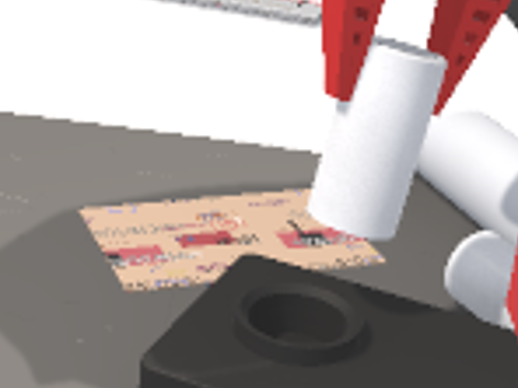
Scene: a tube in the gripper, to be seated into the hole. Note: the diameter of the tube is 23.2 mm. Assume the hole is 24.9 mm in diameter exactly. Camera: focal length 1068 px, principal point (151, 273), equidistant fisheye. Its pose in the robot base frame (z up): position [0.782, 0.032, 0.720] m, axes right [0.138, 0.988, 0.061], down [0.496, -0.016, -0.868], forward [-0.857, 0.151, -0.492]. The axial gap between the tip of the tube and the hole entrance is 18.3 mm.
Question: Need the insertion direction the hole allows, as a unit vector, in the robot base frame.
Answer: [0.00, 0.00, -1.00]
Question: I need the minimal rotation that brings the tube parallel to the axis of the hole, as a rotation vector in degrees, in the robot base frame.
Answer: [10, 5, 0]
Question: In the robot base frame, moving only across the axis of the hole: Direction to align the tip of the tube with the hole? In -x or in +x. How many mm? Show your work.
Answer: Move right ≈ -9.2 mm, along [0.35, 0.94, 0.00]
Move away from the camera ≈ -17.7 mm, along [-0.94, 0.35, 0.00]
x: -9.2 × 0.35 + -17.7 × -0.94 = 13.4 mm
=> +x, 13.4 mm
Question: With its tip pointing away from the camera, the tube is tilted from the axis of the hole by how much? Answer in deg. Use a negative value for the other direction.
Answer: -9
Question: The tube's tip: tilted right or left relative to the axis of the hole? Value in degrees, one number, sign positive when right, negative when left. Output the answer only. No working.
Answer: -8
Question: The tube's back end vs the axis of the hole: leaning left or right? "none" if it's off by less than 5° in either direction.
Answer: Right
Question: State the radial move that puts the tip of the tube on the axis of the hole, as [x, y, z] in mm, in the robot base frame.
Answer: [13.4, -14.8, 0.0]
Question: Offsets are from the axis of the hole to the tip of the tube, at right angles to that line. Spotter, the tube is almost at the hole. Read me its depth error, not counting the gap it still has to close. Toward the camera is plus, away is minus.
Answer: -17.7 mm
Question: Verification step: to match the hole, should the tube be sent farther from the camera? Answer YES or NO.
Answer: NO
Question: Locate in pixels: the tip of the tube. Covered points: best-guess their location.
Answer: (350, 220)
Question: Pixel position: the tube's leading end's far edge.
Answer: (351, 207)
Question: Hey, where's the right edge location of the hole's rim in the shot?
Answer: (348, 320)
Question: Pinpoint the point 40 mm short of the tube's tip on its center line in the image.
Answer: (395, 68)
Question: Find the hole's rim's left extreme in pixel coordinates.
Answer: (249, 304)
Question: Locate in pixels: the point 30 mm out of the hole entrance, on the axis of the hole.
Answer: (315, 202)
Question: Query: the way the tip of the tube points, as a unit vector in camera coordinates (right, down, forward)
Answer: [-0.22, 0.90, 0.38]
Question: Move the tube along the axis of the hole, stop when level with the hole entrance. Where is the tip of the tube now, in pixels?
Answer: (340, 283)
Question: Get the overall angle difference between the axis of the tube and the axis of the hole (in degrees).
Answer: 11°
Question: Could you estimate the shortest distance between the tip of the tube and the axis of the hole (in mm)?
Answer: 19.9 mm
